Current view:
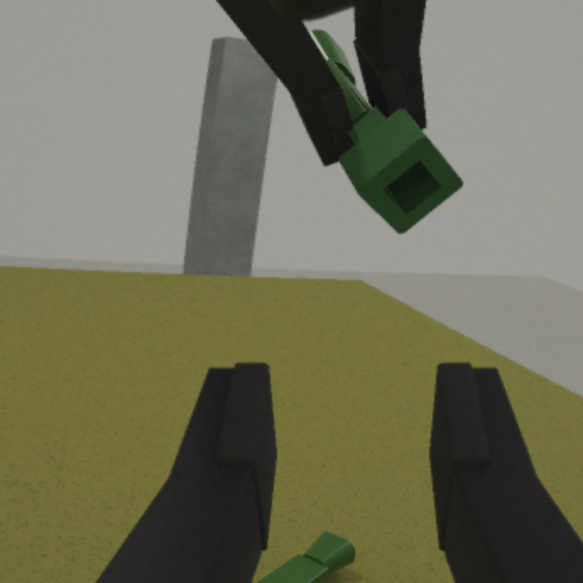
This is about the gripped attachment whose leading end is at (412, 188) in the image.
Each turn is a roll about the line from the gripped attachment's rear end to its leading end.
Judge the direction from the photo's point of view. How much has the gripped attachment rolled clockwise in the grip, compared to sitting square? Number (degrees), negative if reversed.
-22

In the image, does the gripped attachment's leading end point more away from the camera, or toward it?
toward
